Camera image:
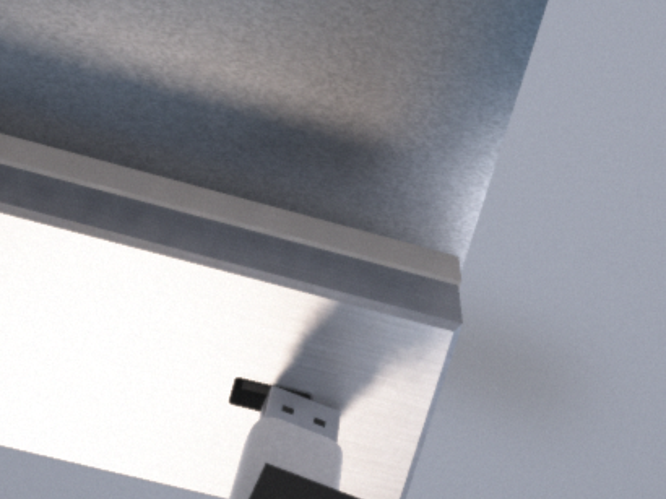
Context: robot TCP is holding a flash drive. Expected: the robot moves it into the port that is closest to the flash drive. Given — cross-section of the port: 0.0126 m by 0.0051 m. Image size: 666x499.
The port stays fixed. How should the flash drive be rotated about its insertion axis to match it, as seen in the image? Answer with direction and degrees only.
counterclockwise 8 degrees
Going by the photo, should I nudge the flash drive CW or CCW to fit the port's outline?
Nudge it 8° CCW.
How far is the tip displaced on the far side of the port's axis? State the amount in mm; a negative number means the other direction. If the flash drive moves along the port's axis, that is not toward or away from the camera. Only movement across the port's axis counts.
0.2
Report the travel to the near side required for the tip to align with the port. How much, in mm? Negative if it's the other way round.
0.2
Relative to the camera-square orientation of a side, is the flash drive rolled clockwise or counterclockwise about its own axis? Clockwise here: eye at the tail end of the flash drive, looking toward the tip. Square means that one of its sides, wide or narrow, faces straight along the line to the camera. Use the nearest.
clockwise
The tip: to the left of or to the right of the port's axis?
right
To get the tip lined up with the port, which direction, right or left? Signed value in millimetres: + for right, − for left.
-5.3
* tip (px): (301, 409)
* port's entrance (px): (269, 399)
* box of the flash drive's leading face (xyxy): [261, 384, 341, 434]
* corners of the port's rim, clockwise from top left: (235, 375), (312, 394), (303, 422), (227, 403)
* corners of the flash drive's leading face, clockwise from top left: (272, 384), (341, 411), (330, 434), (261, 408)
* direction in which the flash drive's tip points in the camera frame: [-0.05, -0.23, 0.97]
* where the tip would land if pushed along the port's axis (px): (302, 406)
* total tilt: 0°
